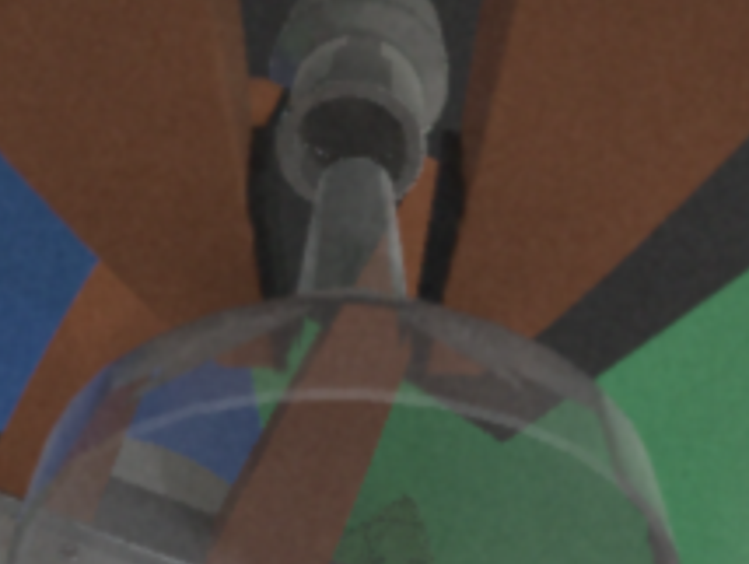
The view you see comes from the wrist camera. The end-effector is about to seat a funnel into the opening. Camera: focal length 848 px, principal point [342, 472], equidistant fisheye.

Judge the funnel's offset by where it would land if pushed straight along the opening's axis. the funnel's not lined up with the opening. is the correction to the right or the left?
to the left
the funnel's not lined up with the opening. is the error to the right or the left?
to the right
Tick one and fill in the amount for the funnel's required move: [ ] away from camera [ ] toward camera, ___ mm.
Toward camera, 2 mm
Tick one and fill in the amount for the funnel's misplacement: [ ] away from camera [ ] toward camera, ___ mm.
Away from camera, 2 mm
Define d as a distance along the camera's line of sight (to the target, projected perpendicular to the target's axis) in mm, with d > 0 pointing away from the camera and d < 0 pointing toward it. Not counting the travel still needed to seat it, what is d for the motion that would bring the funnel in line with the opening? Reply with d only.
-2
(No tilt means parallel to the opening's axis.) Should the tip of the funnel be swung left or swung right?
It should be swung right.
